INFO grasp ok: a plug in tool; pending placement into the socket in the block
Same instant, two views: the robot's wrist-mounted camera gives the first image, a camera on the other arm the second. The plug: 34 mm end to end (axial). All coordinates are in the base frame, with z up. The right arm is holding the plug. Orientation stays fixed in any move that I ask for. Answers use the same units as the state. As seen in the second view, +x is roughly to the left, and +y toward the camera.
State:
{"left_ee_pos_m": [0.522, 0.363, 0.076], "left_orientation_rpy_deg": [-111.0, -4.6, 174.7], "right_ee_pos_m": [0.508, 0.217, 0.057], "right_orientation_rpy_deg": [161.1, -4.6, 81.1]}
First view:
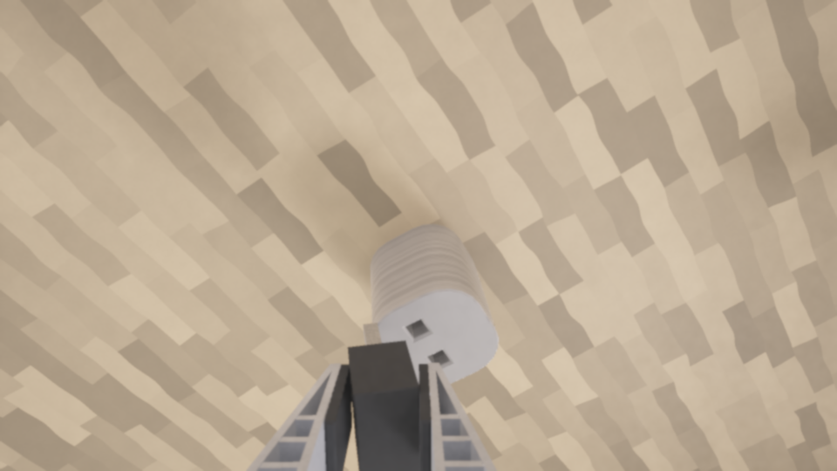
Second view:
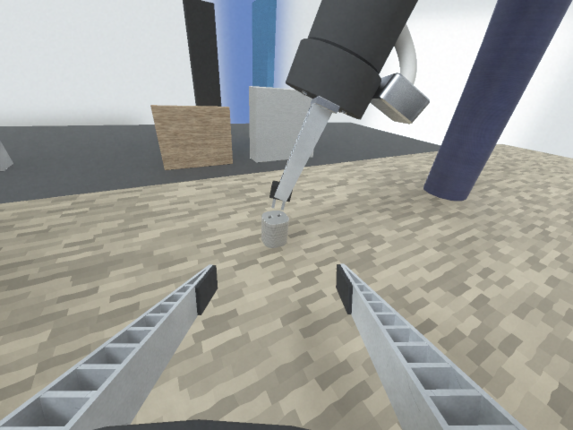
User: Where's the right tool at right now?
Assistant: [0.508, 0.217, 0.057]

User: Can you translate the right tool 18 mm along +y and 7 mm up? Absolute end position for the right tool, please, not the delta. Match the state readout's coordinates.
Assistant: [0.508, 0.235, 0.064]
